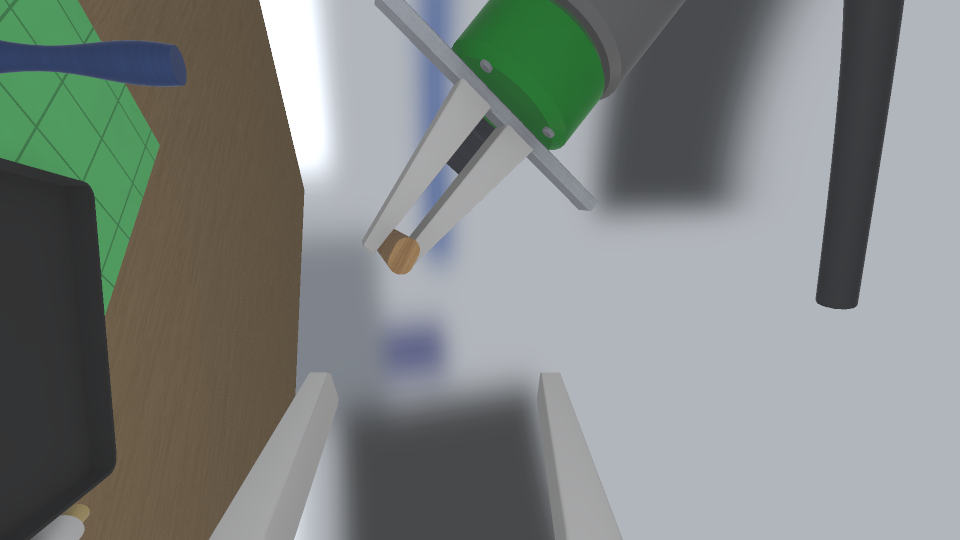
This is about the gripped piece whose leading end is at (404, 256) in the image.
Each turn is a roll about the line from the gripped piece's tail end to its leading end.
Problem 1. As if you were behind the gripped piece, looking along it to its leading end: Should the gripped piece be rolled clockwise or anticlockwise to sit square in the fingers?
anticlockwise
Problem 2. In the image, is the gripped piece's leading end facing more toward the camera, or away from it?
toward
